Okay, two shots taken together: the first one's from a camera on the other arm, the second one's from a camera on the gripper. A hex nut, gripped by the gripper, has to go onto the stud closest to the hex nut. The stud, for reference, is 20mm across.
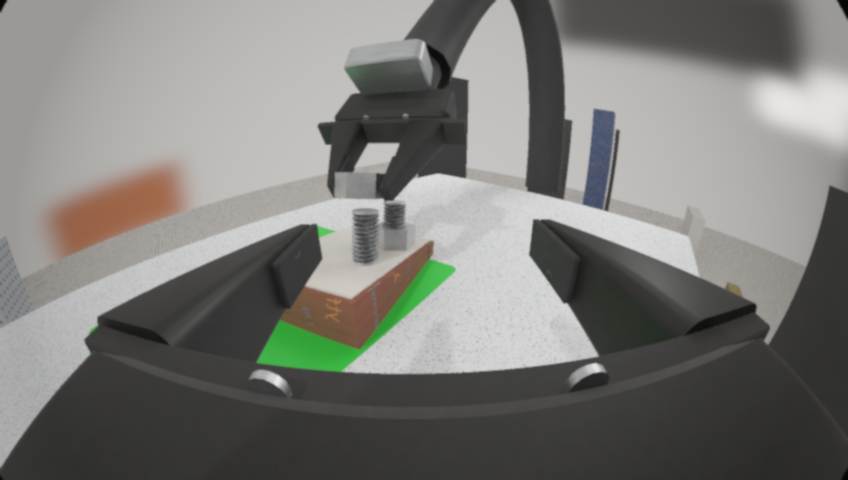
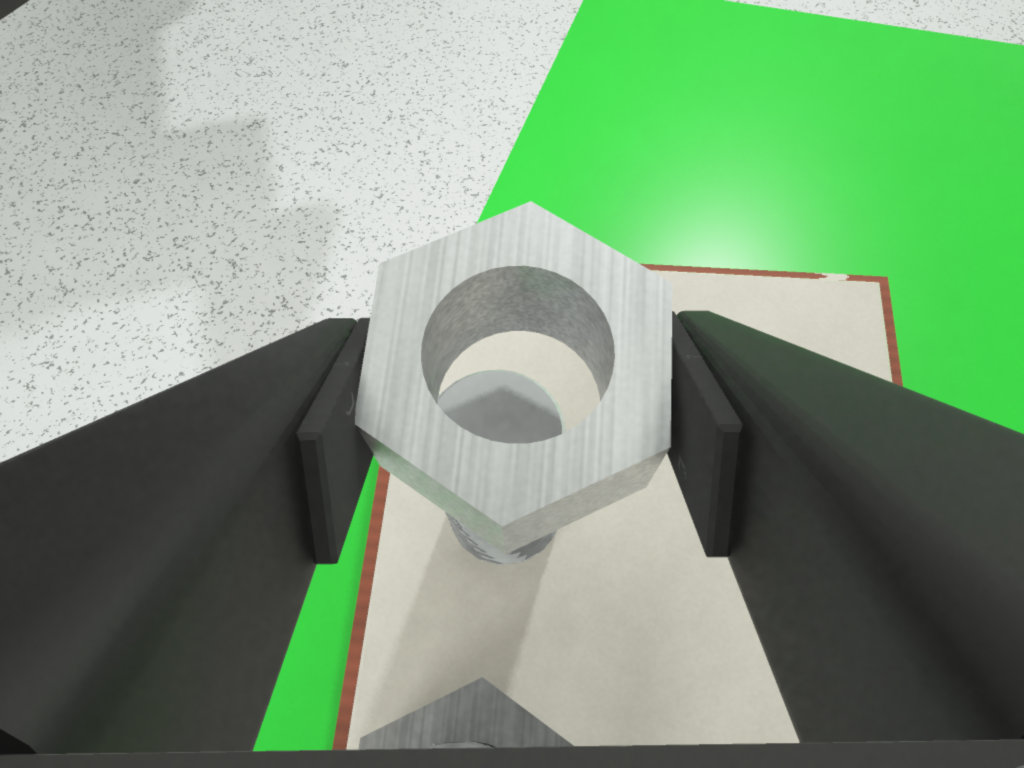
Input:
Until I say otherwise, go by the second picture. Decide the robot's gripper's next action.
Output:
Tilt the hex nut's back end 4° away from the camera, pivoting on its leading end. Shift the hex nut 3.4 mm left. Then push it straight on.
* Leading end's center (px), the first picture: (361, 197)
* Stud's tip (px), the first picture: (365, 210)
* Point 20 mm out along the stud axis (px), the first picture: (366, 181)
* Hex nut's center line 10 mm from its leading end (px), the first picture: (361, 183)
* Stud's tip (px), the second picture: (494, 431)
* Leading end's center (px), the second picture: (518, 405)
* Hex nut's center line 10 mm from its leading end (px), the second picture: (518, 375)
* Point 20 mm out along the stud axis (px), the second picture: (485, 365)
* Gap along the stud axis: 8.4 mm
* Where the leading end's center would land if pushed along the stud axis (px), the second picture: (520, 430)
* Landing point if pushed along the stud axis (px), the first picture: (360, 209)
